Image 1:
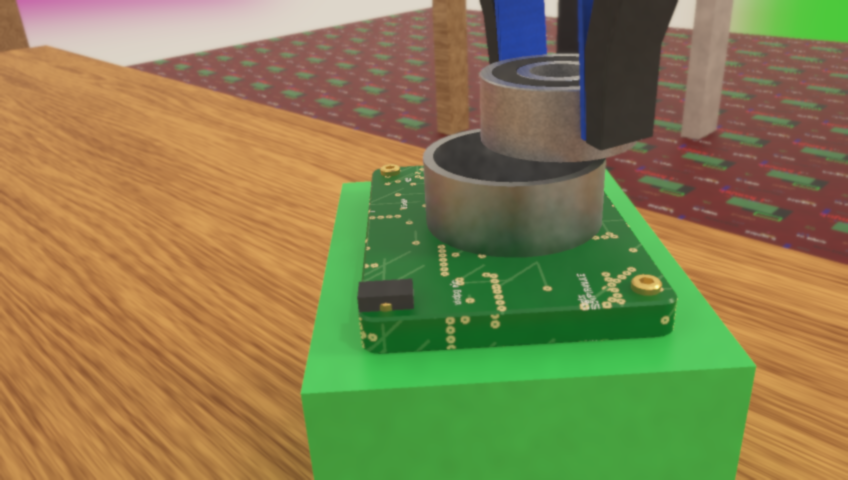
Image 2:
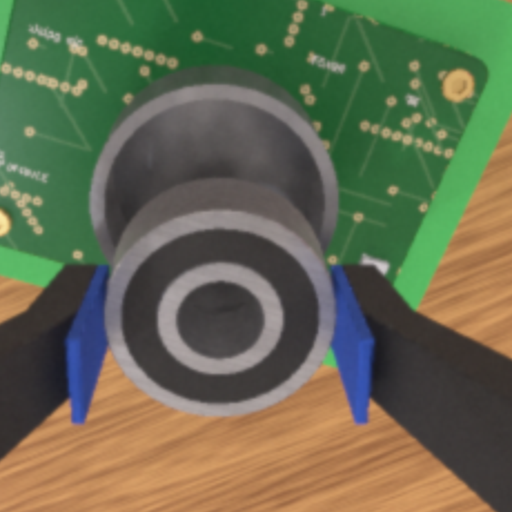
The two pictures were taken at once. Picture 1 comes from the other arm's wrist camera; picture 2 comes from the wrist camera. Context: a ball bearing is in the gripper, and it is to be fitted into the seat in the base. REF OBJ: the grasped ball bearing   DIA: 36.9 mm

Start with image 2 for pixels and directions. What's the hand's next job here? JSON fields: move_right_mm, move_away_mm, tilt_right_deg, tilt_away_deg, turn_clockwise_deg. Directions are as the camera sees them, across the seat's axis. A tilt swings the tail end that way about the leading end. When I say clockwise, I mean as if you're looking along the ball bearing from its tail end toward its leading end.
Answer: {"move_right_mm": -0.3, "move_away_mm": -12.1, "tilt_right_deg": 0, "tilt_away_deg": 0, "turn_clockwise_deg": 0}
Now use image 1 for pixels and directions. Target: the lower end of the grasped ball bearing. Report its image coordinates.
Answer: (557,136)
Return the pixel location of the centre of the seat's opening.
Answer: (513,152)
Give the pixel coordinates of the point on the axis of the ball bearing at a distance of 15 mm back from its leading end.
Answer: (559,73)
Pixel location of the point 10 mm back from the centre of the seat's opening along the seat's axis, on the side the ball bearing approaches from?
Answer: (513,111)
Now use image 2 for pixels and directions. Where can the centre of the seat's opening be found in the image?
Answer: (214,209)
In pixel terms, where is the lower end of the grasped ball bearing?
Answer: (218,277)
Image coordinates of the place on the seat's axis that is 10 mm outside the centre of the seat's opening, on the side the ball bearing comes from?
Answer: (215,231)
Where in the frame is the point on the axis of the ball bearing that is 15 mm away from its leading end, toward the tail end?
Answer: (220,318)
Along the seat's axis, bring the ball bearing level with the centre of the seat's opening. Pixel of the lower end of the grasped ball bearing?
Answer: (218,273)
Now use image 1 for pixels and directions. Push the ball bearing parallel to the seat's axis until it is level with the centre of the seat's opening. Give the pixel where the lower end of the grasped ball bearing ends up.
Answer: (557,144)
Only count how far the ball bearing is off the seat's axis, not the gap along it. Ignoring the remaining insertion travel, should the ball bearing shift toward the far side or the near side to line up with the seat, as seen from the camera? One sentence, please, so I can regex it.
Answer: It should shift toward the near side.
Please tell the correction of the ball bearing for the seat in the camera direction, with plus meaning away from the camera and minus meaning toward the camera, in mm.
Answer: -6 mm
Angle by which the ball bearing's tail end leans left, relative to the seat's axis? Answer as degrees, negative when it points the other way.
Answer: 0
